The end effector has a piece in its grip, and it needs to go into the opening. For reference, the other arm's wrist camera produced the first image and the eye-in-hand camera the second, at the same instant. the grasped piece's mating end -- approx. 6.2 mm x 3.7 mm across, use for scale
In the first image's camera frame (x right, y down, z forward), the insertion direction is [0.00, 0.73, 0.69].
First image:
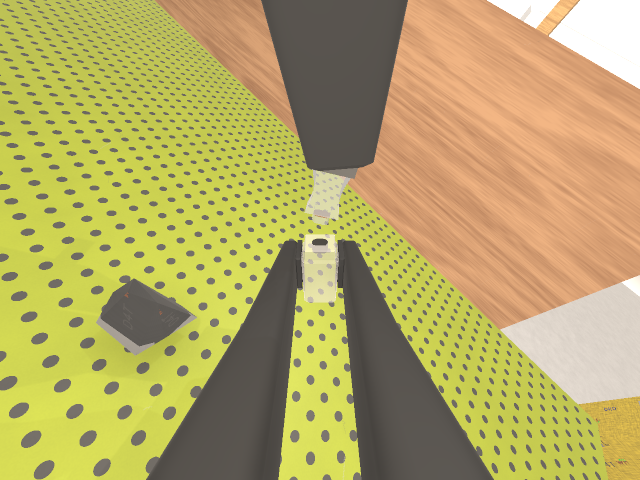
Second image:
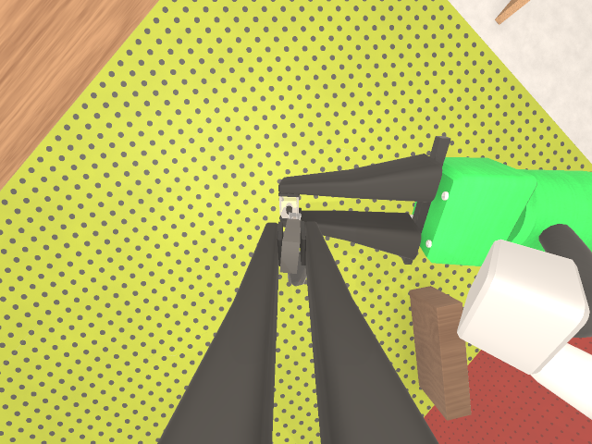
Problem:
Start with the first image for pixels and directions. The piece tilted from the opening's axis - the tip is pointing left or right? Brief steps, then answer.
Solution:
Tip at [319, 221]
10 mm back along its center line: [325, 198]
If it were straight, that would be at [319, 199]
The difference has a component of 5.5 px right
At about 2.86 px/mm, that's 5.5 / 2.86 = 1.9 mm
Its rear end leans asin(1.9 / 10) = 11° that way, so its tip points left
Answer: Left

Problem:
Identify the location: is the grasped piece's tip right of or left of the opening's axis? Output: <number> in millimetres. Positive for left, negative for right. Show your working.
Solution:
Tip at [319, 221], opening at [320, 242]
Gap along the axis ≈ 14.1 mm
Pushed straight in, it lands at [319, 247]
Its miss has a component of 0.0 px left
Scale that way ≈ 2.37 px/mm
Offset = 0.0 / 2.37 = 0.0 mm
Answer: 0.0

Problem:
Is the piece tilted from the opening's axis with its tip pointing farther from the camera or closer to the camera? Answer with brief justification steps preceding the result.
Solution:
If it were straight, the piece would be seen about 51° from end-on
It's seen about 55° from end-on
Its rear end leans 55 - 51 = 4° farther from the camera, so its tip points closer to the camera
Answer: Closer

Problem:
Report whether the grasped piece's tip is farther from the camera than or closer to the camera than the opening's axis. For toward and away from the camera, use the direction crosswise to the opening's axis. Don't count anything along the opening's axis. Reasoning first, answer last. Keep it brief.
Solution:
The first image: tip at [319, 221], opening at [320, 242]
The second image: tip at [294, 219], opening at [289, 210]
Let g be the gap along the axis, d the offset away from the first image's camera, and s the offset to the right in the first image
s ≈ 0.0 mm
In the first image it looks 7.8 mm out along the axis: 0.72 g + 0.69 d = 7.8
In the second image it looks 3.4 mm across the axis (right is positive): -1.0 d - 0.02 s = 3.4
Solving: g = 14.1 mm, d = -3.4 mm
Answer: Closer
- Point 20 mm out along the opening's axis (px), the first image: [320, 203]
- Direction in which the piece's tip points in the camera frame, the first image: [-0.19, 0.75, 0.63]
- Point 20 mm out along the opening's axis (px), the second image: [289, 224]
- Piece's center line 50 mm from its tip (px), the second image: [289, 255]
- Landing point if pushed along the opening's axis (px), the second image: [294, 210]

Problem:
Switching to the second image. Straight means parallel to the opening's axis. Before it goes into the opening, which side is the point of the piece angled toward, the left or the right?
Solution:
It's angled toward the right.

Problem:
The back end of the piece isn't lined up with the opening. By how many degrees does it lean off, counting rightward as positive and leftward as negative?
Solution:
-3°
